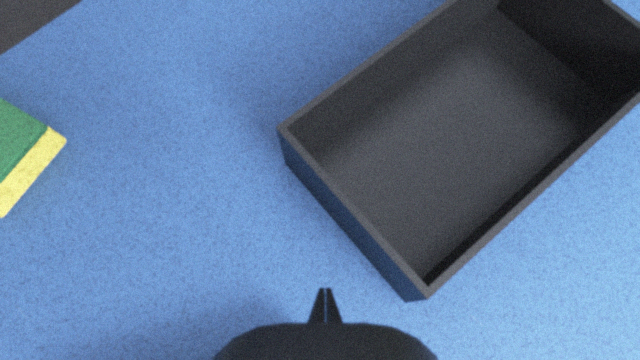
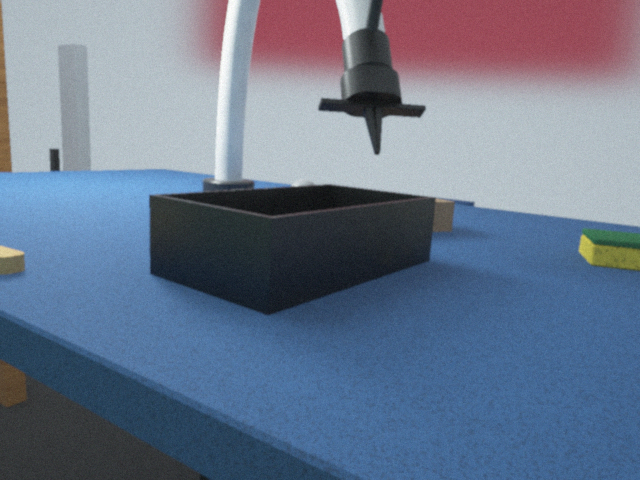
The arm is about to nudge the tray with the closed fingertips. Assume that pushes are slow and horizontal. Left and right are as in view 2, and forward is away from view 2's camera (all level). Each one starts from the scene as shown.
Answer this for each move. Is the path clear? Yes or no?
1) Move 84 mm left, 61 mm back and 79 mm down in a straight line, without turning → No
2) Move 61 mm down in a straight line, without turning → Yes
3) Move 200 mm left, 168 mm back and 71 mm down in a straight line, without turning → No
